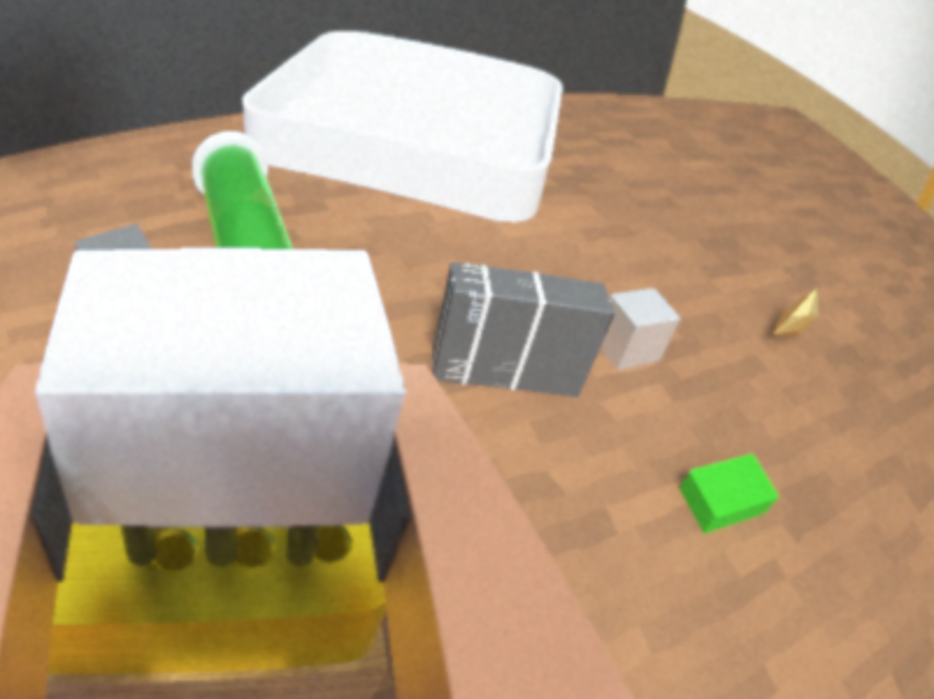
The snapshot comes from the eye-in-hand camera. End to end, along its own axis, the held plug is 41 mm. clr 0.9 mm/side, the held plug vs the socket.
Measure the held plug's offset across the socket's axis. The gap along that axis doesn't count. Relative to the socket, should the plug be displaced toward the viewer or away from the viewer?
Away from the viewer
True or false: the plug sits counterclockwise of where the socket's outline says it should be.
False.
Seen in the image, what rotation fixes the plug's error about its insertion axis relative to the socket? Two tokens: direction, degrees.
anticlockwise 2
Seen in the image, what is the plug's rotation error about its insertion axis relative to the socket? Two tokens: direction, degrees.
clockwise 2
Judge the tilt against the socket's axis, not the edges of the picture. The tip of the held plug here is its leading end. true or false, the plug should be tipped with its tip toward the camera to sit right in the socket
false
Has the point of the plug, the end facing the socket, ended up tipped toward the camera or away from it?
Toward the camera
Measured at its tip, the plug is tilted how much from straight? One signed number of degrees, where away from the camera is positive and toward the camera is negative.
-2°
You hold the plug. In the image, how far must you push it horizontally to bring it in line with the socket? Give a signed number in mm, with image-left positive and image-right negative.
-4.5 mm
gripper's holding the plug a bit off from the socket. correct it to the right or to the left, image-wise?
to the right
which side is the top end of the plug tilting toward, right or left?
right
